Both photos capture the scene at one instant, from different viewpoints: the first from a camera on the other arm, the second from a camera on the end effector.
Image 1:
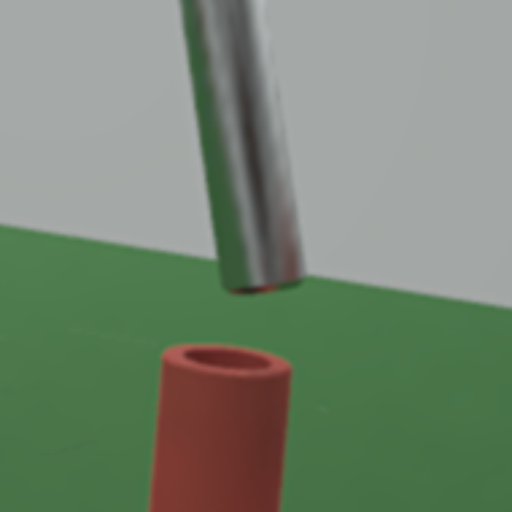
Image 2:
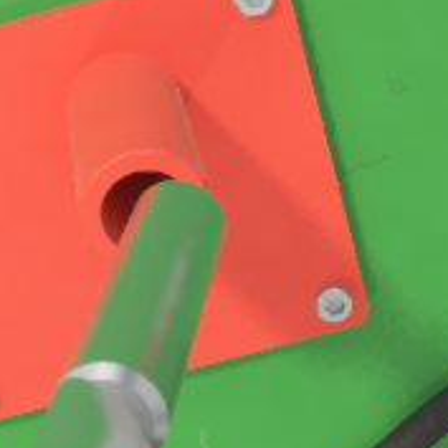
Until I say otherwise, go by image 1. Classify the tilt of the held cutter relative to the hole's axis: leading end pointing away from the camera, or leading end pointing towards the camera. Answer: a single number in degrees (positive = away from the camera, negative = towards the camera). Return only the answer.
-5

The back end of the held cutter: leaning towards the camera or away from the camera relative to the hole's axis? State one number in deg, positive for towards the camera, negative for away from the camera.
-5

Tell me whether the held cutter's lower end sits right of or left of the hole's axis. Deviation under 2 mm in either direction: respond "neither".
Right

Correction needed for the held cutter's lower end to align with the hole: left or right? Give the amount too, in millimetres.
4.4 mm left

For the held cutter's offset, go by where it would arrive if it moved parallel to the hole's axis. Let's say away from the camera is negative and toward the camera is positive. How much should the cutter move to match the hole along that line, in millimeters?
+2.1 mm

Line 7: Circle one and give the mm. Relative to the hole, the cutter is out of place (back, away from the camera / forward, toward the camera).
Back, away from the camera, 2.1 mm
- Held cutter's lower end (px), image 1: (265, 290)
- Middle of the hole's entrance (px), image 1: (227, 359)
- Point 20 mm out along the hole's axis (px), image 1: (239, 217)
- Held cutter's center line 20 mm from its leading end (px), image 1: (244, 149)
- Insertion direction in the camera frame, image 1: [-0.09, 1.00, 0.01]
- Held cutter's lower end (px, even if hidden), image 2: (180, 220)
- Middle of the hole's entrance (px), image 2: (146, 213)
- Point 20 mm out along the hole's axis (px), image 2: (160, 279)
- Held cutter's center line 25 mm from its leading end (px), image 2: (148, 307)
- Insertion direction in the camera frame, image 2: [0.00, -0.31, 0.95]
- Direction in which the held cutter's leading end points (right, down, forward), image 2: [0.25, -0.30, 0.92]
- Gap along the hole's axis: 9.8 mm
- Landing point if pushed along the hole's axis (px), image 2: (173, 190)
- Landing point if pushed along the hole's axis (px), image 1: (259, 359)

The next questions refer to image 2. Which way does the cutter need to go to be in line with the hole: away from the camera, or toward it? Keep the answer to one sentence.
It needs to go away from the camera.

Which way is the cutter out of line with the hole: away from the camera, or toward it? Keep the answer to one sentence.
It is out of line toward the camera.
